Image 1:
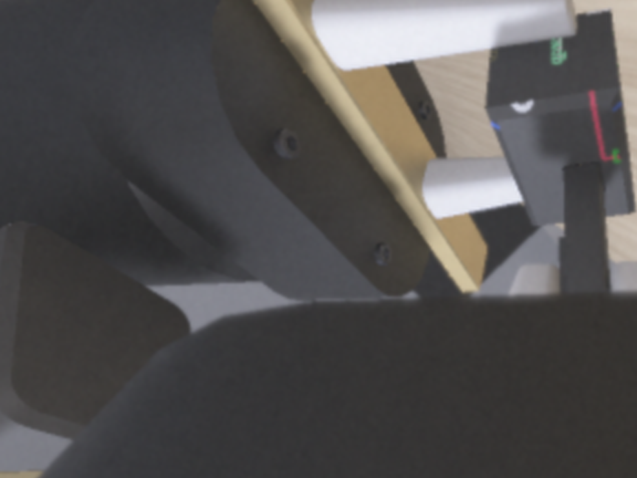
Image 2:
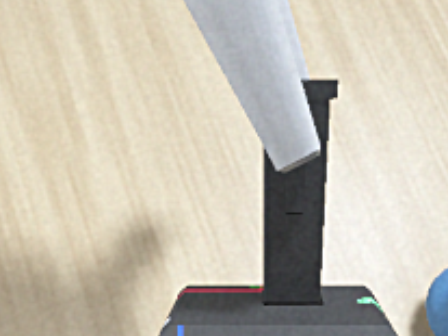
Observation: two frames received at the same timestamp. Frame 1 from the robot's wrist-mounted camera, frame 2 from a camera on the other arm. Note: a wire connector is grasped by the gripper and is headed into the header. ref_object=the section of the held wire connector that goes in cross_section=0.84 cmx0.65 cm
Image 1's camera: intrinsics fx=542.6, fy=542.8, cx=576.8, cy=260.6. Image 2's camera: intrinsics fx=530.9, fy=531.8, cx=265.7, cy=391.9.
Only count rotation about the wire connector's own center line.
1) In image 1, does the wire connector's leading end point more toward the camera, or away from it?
away

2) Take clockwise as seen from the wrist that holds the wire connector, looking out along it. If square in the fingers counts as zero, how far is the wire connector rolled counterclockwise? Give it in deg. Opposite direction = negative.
9
